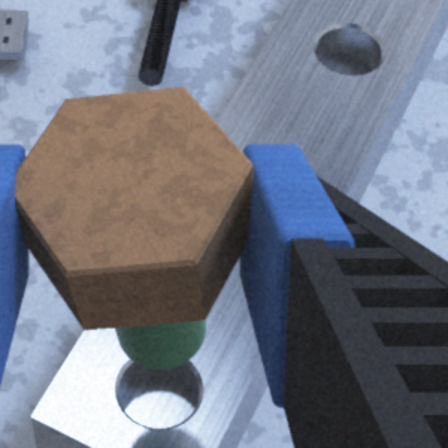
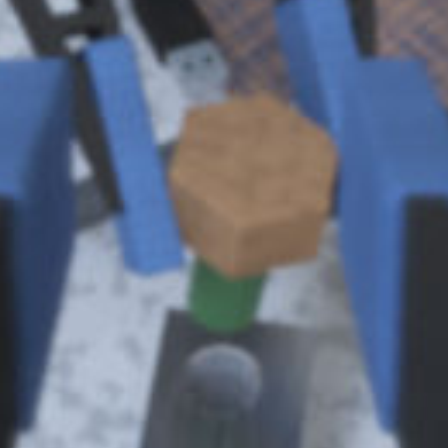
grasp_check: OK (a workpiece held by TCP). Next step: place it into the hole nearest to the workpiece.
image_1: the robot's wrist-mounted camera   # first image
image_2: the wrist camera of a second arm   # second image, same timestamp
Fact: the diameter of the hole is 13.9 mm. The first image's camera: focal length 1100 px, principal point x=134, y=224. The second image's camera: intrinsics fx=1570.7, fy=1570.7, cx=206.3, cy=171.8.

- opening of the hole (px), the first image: x=158, y=388
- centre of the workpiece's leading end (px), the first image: x=161, y=328
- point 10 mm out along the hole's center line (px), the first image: x=160, y=361
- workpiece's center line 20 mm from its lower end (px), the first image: x=146, y=261
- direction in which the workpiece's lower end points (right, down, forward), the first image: [0.12, 0.53, 0.84]
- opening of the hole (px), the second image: x=222, y=380
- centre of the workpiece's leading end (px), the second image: x=222, y=301
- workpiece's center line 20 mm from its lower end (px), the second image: x=238, y=233
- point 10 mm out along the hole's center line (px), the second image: x=223, y=354
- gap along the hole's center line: 25.3 mm
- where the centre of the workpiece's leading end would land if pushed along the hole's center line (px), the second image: x=218, y=369
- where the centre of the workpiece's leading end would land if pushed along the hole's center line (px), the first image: x=158, y=401

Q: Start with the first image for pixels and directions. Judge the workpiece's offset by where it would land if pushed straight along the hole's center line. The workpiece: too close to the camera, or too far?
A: Too close

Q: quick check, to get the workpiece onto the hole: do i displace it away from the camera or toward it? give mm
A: away from the camera, 2.4 mm

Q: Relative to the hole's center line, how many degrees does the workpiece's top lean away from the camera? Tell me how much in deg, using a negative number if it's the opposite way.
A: -2

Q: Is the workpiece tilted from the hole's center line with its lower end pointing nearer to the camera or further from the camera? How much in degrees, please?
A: further, 2°

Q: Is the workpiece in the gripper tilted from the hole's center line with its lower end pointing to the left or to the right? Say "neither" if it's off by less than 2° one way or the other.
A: right

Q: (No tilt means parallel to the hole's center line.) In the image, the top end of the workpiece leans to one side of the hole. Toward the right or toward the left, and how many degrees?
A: Toward the left, 7°
